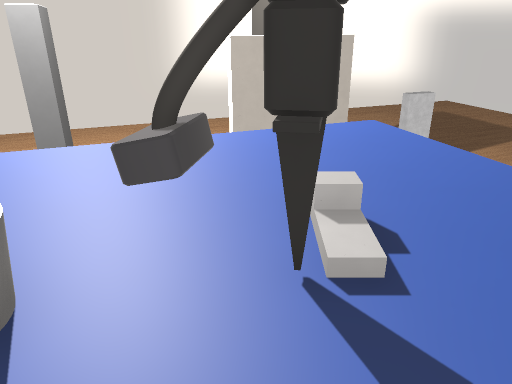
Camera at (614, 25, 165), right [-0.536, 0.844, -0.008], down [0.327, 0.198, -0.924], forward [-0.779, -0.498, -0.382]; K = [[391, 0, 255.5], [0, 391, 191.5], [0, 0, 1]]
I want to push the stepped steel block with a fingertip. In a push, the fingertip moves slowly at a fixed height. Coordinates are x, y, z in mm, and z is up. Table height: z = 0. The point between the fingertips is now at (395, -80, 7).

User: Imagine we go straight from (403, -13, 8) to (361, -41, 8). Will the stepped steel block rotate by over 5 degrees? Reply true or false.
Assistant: false
